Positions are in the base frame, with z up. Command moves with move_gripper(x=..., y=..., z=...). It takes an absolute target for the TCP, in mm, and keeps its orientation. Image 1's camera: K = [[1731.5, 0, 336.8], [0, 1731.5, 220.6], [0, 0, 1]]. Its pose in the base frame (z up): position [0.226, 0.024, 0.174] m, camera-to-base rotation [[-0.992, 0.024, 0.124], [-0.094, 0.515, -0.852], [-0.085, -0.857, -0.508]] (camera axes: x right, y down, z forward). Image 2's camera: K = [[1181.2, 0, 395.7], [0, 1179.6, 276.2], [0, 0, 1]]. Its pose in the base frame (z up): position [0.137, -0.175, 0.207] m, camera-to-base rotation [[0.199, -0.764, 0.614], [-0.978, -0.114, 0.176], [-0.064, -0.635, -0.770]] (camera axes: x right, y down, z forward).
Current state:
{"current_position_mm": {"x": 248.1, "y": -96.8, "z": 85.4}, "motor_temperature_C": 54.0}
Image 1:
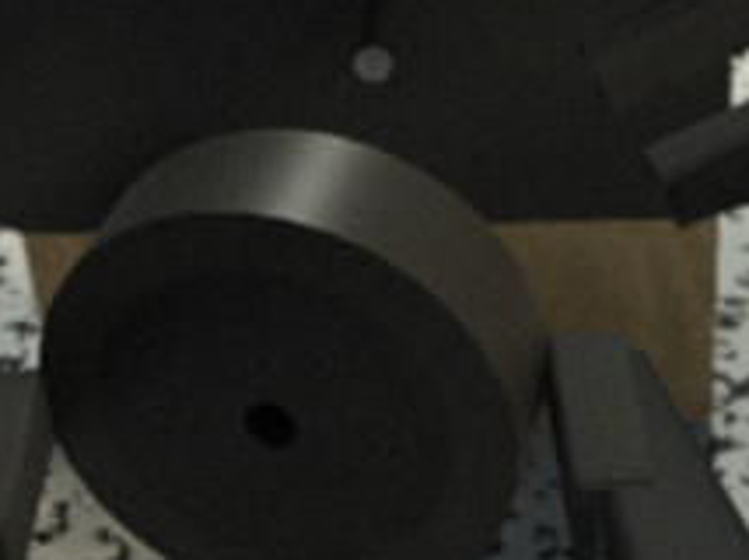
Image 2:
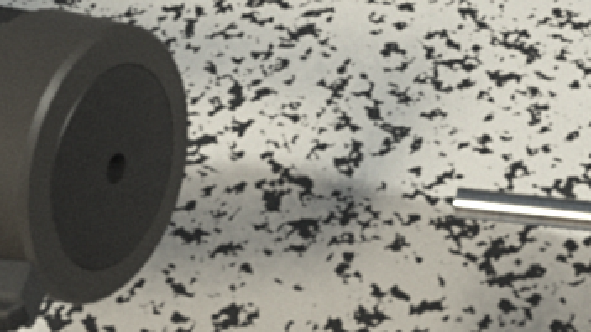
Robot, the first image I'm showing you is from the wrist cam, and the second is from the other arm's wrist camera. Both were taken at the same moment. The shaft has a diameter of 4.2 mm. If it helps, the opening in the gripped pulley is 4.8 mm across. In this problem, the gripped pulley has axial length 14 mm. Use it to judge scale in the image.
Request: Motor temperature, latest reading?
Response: 54.0 C
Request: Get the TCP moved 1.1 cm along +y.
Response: move_gripper(x=248.1, y=-85.8, z=85.4)
